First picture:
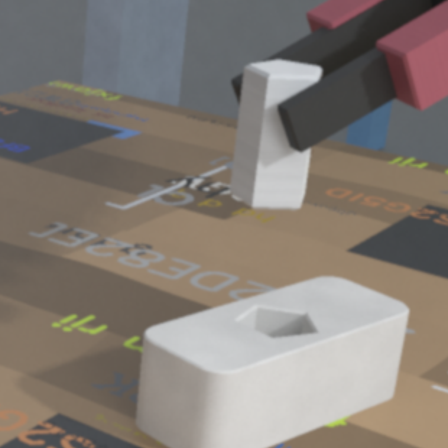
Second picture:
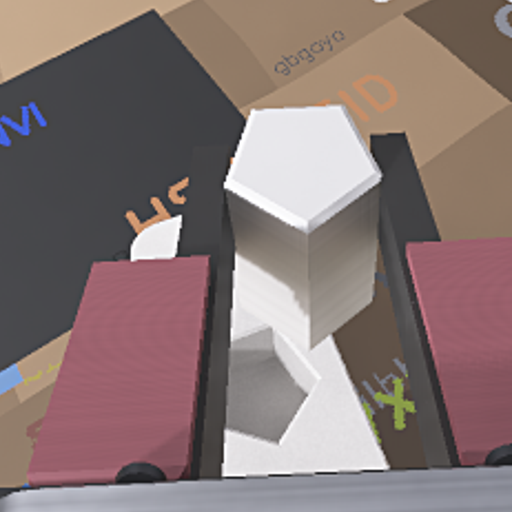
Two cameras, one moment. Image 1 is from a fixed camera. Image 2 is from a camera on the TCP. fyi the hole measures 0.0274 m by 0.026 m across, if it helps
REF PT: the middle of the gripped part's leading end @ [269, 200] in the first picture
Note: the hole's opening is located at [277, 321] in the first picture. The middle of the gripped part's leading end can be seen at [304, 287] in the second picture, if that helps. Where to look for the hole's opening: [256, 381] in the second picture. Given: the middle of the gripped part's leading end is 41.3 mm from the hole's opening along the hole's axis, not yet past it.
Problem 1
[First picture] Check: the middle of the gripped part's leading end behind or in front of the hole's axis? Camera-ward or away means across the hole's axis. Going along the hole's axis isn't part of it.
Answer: behind
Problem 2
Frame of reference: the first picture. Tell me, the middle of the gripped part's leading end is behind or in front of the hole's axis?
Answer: behind
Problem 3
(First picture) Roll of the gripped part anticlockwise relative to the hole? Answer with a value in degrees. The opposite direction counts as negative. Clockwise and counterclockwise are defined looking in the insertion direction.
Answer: -18
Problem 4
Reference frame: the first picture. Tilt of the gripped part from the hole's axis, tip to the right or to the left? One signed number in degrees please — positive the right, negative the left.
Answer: 0
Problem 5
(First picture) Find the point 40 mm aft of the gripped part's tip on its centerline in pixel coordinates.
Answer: [283, 86]
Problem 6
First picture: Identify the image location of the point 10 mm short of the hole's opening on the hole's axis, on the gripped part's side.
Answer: [281, 295]
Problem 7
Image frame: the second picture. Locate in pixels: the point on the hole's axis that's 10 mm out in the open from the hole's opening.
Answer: [254, 364]
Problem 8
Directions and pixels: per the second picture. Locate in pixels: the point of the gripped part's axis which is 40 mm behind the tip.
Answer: [302, 177]
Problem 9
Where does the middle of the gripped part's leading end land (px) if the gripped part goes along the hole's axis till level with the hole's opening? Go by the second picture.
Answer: [306, 368]
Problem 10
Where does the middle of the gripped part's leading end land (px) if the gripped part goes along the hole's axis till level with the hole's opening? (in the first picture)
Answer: [254, 308]
